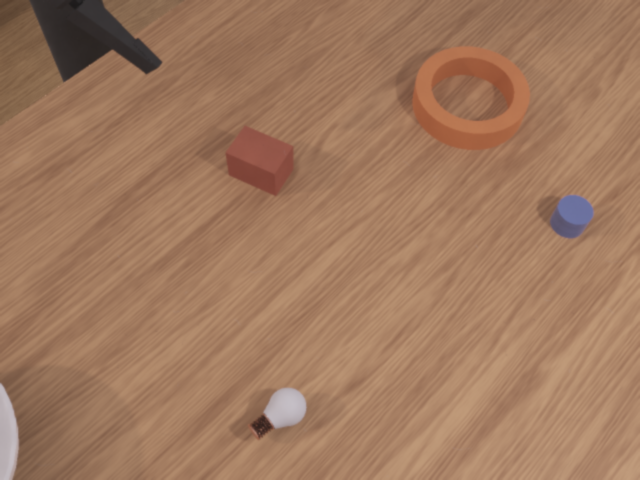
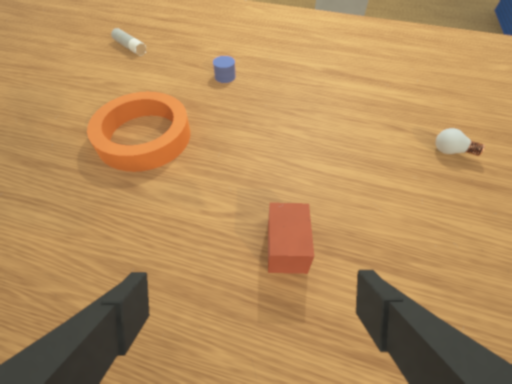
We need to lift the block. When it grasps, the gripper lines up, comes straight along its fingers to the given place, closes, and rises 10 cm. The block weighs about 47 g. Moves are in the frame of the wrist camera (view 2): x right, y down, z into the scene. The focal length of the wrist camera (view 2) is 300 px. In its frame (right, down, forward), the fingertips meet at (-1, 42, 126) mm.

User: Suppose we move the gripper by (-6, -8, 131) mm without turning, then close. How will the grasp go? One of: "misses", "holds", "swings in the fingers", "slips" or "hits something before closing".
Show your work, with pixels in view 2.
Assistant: Open fingertips: (196, 233) and (297, 232)
Their height above the table: 11 mm
Way in: a finger hits the block at (314, 256).
Answer: hits something before closing

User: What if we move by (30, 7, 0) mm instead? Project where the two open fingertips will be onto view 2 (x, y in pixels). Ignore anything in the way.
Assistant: (220, 310) and (426, 308)

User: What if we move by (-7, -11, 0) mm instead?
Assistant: (131, 267) and (338, 265)

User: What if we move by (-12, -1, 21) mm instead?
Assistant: (138, 278) and (316, 276)

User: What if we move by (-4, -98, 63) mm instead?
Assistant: (178, 104) and (315, 104)
